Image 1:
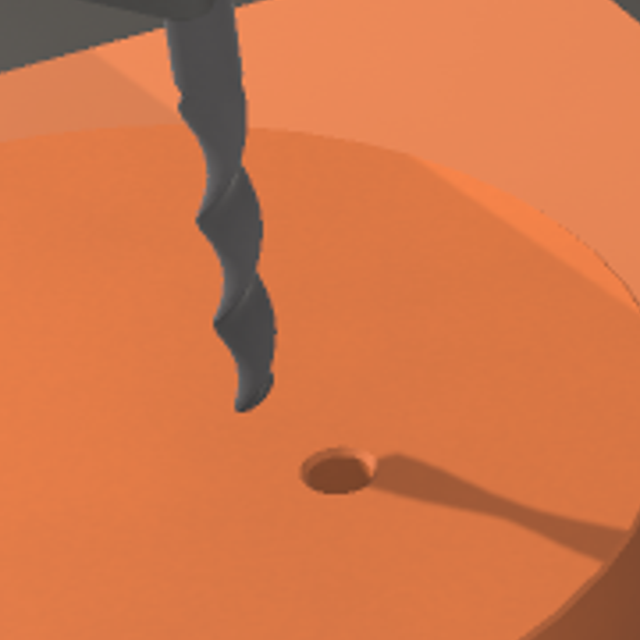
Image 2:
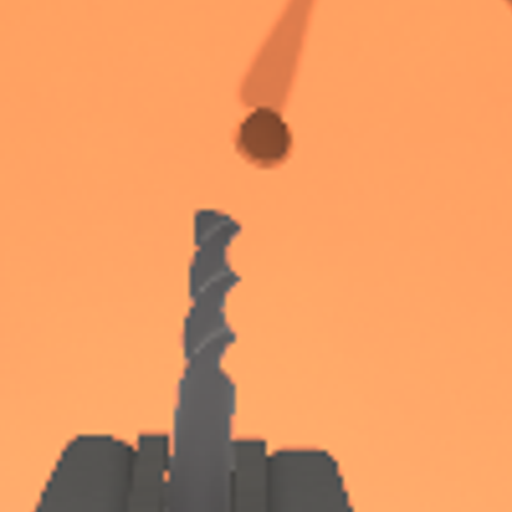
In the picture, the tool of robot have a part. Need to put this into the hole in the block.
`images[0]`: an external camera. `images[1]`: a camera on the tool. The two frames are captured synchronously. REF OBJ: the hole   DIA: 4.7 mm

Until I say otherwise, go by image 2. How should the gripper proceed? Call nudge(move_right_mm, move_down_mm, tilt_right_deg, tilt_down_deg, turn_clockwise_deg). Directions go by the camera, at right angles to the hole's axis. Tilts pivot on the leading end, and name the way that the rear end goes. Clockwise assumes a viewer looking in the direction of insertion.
nudge(2.8, -6.5, -15, 4, 0)
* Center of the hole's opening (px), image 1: (339,470)
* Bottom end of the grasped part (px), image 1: (254,392)
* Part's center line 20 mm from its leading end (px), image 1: (227,208)
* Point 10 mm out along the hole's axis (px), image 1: (326,358)
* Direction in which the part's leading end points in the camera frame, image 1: [-0.11, 0.55, 0.83]
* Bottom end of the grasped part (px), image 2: (218,222)
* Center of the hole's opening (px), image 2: (263,138)
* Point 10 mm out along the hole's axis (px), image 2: (232,185)
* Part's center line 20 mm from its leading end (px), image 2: (211,318)
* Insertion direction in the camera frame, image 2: [0.31, -0.62, 0.72]
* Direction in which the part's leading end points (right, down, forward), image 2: [0.05, -0.59, 0.81]
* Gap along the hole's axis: 4.4 mm
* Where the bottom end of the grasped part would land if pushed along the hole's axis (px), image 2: (232,201)
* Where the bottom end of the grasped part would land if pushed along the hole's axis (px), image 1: (260,440)

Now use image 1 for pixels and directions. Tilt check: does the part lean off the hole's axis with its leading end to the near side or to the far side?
Far side
